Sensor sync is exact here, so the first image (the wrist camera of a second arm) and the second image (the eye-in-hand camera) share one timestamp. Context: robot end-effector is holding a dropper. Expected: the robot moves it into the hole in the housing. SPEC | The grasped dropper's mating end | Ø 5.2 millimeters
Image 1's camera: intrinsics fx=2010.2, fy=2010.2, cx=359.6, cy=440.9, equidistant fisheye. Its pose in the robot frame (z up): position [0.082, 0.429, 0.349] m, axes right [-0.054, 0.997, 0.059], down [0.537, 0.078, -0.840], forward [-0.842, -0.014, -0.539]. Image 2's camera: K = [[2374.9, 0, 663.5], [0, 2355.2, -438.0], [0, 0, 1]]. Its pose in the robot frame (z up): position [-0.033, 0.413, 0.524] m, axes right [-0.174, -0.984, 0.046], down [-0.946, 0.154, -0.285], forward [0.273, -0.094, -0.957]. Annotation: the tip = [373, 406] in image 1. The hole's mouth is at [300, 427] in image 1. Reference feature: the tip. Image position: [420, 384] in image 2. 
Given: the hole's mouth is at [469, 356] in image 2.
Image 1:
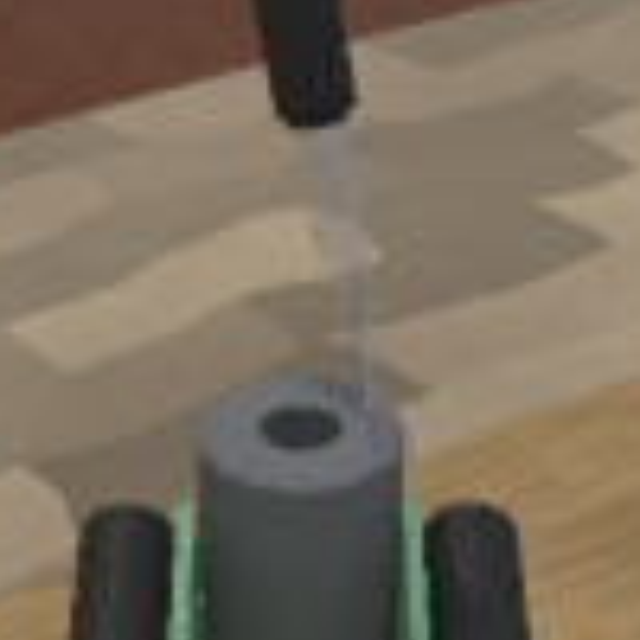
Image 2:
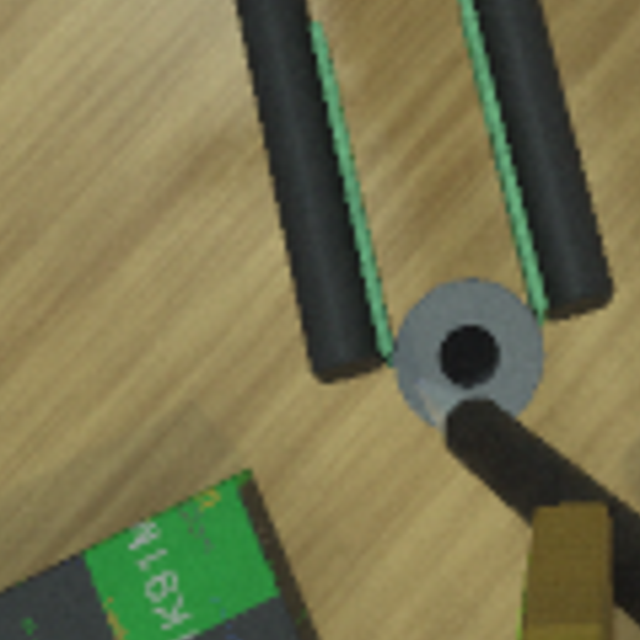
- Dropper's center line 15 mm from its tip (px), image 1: [336, 209]
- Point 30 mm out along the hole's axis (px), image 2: [469, 364]
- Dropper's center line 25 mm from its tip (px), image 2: [481, 435]
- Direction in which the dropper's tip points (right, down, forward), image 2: [-0.32, 0.14, 0.94]
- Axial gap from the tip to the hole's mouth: 1 mm
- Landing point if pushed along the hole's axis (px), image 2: [420, 383]
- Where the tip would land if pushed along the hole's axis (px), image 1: [373, 418]
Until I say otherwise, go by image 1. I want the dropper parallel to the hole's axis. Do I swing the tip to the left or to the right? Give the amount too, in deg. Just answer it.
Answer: 11.6° left
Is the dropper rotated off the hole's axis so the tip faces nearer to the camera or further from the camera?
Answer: Nearer
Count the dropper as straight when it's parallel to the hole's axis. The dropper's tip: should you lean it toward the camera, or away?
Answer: away
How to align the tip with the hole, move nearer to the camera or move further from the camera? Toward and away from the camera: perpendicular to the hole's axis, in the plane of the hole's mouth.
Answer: Nearer
